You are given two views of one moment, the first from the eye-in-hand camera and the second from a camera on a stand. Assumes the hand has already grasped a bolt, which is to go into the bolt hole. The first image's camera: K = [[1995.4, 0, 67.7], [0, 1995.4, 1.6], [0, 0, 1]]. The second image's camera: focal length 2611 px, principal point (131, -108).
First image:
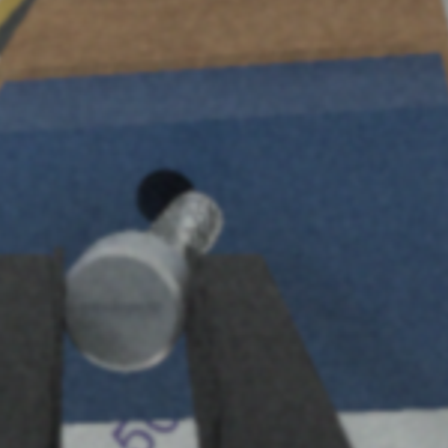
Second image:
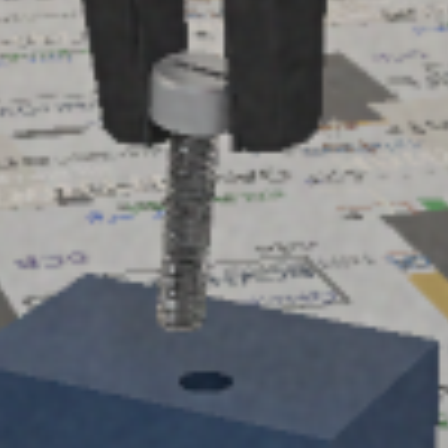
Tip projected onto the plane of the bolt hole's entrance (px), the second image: (180, 375)
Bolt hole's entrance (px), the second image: (205, 381)
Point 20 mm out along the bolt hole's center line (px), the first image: (150, 262)
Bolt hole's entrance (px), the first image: (166, 198)
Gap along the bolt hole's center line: 7.1 mm
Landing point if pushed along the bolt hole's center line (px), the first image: (199, 198)
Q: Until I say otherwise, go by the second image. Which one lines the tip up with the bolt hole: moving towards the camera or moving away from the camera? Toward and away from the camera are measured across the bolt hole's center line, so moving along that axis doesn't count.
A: Towards
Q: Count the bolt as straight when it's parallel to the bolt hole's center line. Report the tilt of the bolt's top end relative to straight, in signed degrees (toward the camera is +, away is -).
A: +8°
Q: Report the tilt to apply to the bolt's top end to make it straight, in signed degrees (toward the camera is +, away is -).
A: -8°
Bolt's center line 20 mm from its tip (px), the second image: (191, 176)
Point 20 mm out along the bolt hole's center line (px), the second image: (206, 227)
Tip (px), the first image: (195, 219)
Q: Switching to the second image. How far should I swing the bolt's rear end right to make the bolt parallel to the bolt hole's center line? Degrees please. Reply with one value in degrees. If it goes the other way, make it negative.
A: -4
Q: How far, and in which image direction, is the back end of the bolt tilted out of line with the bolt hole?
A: 4° to the right
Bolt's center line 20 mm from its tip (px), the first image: (154, 269)
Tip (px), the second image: (180, 321)
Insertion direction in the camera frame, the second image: [0.00, 0.98, 0.22]
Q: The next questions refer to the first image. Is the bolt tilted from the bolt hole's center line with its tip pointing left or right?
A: Right
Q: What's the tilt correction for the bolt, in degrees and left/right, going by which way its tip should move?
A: 8° left
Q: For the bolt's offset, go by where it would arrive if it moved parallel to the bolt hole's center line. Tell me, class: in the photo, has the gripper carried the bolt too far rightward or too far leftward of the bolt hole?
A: It has carried it too far rightward.
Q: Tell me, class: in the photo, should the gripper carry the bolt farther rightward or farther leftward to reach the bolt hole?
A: It should carry it farther leftward.
